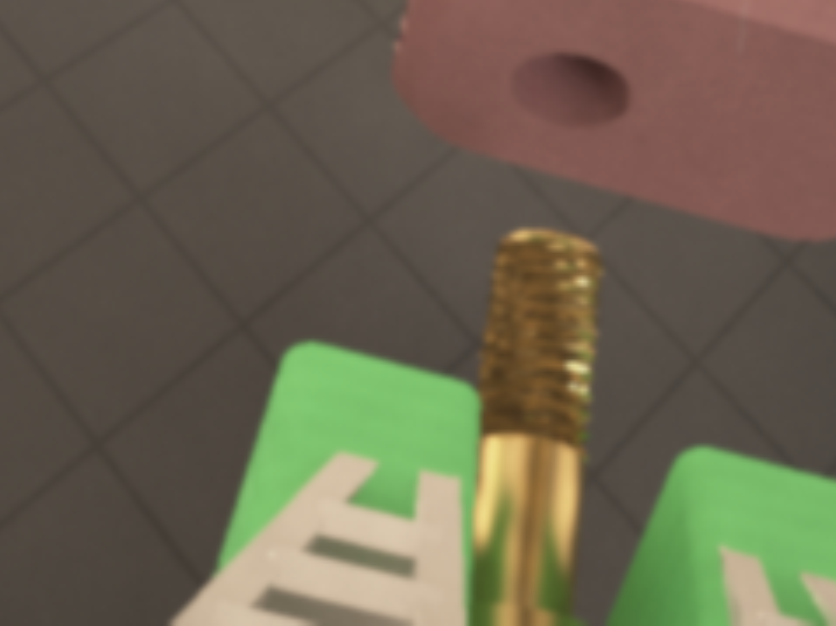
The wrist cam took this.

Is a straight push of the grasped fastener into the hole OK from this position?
No. Swing the grasped fastener's tail end 6 deg nearer to the camera, pivoting on its tip. Shift the grasped fastener 1.9 mm nearer to the camera. Then push it straight in.

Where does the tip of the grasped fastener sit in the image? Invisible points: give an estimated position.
(549, 253)

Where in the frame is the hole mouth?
(570, 91)

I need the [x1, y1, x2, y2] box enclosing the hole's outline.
[510, 53, 631, 127]

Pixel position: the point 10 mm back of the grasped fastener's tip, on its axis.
(528, 447)

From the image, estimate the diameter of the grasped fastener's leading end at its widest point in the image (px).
107 px

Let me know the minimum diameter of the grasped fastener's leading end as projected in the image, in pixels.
46 px

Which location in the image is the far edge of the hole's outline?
(565, 126)

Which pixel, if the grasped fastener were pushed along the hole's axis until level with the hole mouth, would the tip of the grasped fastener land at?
(569, 110)
